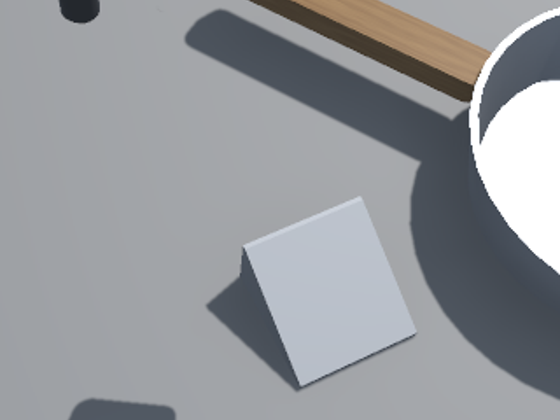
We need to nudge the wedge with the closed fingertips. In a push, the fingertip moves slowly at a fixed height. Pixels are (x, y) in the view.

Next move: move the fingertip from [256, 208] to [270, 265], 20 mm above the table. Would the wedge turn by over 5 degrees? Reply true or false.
true
